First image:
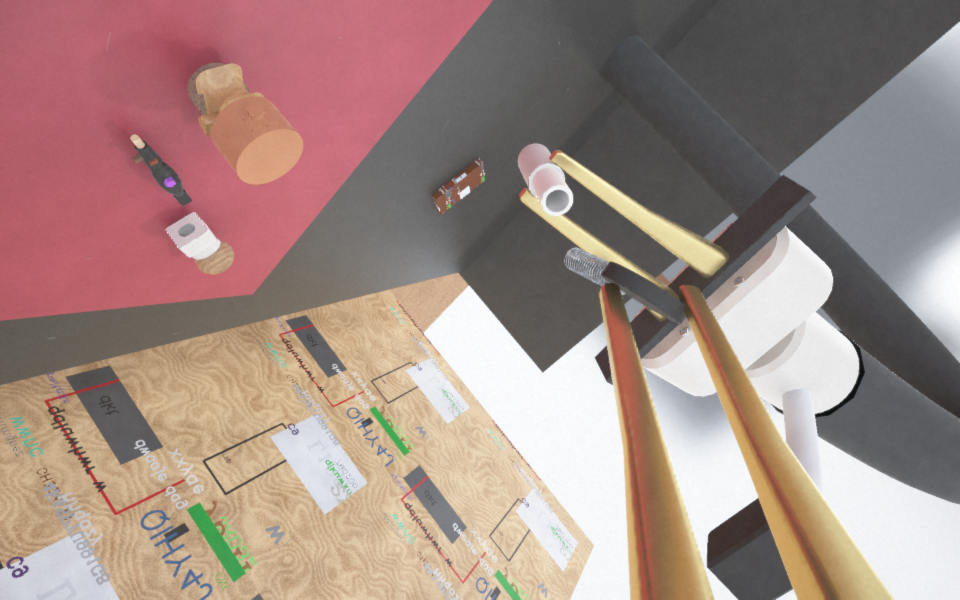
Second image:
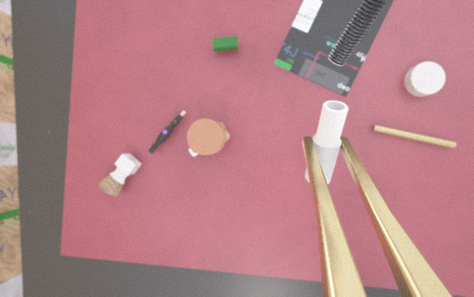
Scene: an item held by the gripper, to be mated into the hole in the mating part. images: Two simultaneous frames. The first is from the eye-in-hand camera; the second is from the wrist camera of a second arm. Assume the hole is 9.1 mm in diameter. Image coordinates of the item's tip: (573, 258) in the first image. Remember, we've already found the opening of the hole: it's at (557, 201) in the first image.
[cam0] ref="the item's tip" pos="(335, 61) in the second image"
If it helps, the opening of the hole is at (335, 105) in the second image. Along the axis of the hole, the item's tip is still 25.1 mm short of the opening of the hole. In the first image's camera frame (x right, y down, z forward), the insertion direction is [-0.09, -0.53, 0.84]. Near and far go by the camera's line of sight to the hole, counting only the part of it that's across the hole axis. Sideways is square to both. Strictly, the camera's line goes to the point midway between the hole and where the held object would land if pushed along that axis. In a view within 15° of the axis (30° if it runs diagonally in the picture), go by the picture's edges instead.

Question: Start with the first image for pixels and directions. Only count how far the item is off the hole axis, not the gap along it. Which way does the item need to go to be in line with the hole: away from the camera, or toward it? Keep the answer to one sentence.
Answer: It needs to go toward the camera.
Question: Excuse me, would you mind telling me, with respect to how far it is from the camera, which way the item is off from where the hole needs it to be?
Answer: Too far from the camera
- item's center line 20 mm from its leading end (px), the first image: (608, 275)
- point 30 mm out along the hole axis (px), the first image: (576, 235)
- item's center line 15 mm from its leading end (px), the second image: (357, 27)
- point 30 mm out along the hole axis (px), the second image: (351, 44)
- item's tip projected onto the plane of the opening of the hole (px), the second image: (323, 113)
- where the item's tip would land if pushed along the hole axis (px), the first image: (558, 228)
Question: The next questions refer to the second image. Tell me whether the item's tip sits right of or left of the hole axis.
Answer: left
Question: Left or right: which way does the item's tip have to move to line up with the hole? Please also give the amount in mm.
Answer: 4.8 mm right
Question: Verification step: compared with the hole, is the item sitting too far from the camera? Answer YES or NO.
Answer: NO
